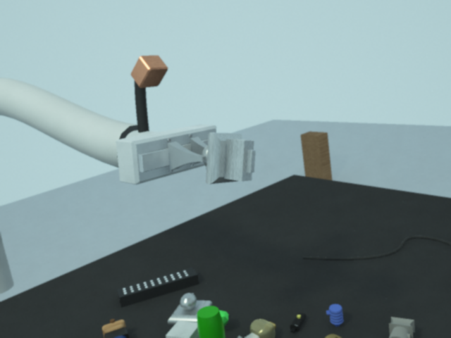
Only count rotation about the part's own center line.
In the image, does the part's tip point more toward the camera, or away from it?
toward
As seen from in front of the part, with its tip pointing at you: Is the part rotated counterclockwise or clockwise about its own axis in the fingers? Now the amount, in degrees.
clockwise, 9.0 deg
